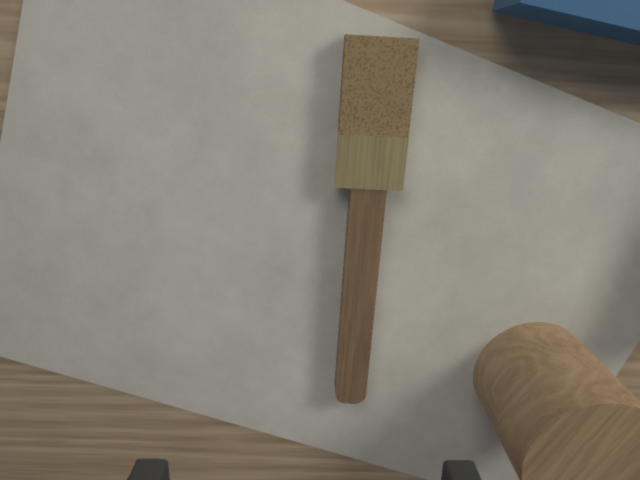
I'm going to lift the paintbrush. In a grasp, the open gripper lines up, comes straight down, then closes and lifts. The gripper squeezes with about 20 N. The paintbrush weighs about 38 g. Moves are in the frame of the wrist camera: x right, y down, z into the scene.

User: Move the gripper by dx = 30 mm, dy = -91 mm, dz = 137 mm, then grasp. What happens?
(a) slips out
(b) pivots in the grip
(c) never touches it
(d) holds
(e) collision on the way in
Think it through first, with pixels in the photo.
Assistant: Open fingertips: (311, 163) and (434, 166)
Their height above the table: 6 mm
Way in: clear.
The fingers overlap it by 7 mm from their tips.
Width at the pads: 33 mm
Once gripped, the pads press on it head-on.
Weight: about 38 g
Center of mass: (365, 212), 25 mm horizontally from the middle of where it's gripped
The pads can hold that.
Answer: d

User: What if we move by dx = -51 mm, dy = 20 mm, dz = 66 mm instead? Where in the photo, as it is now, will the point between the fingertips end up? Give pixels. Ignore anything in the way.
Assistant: (169, 441)

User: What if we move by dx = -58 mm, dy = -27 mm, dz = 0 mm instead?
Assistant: (53, 352)

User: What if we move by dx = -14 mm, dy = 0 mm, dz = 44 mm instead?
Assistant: (264, 406)
